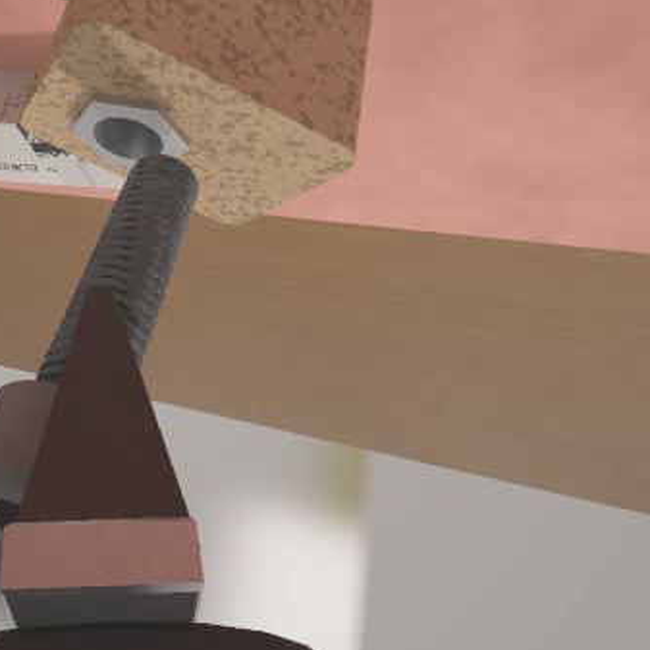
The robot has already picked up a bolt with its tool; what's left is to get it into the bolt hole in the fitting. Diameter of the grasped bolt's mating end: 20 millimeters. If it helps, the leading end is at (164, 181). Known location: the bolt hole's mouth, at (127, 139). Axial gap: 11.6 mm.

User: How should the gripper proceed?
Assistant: Swing the bolt's tail end 4.9° right and 20.2° away from the camera, pivoting on its leading end. Move the bolt 13.2 mm left and 2.9 mm away from the camera. Then guide it straight in.
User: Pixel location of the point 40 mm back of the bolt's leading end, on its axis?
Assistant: (123, 285)
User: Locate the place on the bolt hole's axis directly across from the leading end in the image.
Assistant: (117, 173)
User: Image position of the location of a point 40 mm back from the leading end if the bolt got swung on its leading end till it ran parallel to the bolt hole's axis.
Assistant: (128, 316)
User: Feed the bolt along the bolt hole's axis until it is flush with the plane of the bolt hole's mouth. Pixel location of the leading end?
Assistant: (173, 146)
